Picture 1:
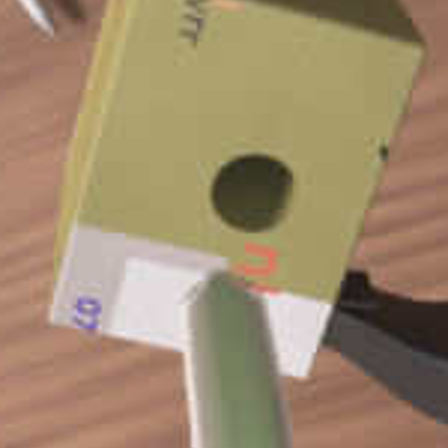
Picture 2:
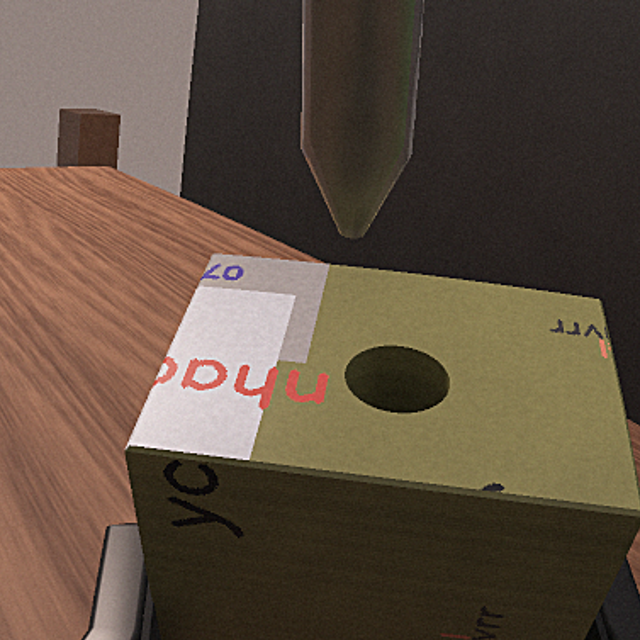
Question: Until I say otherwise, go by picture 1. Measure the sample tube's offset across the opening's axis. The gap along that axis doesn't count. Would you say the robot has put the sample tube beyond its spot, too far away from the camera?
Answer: Yes

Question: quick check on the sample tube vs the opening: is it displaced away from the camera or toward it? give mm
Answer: away from the camera, 4 mm

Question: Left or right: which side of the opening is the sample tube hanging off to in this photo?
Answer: left
